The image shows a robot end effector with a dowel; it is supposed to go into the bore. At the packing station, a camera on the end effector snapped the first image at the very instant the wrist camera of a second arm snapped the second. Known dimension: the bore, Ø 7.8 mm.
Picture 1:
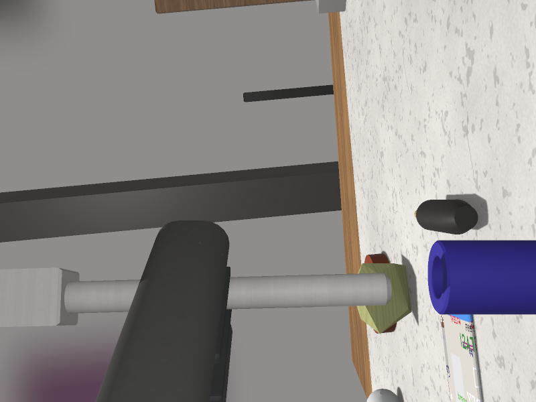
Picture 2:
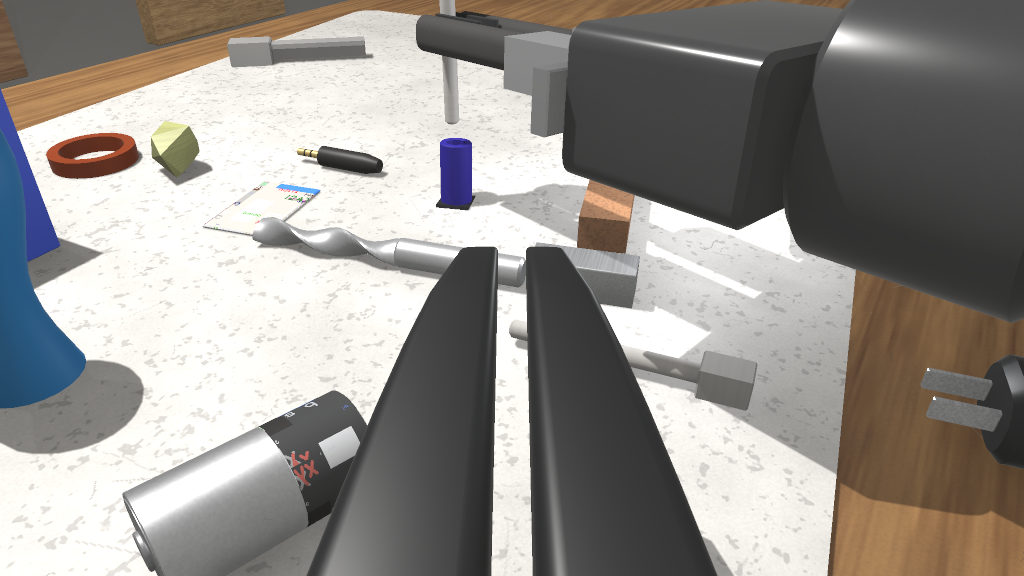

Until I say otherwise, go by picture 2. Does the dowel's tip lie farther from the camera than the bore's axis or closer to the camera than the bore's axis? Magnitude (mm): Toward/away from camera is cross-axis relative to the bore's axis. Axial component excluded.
2 mm closer

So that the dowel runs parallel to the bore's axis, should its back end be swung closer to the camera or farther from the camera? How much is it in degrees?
1.1° farther

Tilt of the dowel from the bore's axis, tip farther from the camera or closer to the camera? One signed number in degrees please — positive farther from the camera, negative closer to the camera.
+1.1

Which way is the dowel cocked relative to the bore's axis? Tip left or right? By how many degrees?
1.7° right
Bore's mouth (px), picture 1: (436,277)
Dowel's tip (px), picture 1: (389,288)
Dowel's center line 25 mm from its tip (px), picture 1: (255,292)
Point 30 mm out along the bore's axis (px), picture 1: (274,277)
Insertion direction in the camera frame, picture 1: [1.00, 0.00, 0.00]
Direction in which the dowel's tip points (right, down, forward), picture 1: [1.00, -0.03, -0.02]
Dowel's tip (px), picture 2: (452,122)
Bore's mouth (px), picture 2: (455,142)
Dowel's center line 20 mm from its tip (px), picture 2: (450,73)
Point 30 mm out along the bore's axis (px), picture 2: (455,69)
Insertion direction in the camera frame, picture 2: [-0.03, 0.88, 0.47]
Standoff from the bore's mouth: 9 mm
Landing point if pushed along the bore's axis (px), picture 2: (452,143)
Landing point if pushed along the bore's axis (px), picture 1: (436,288)
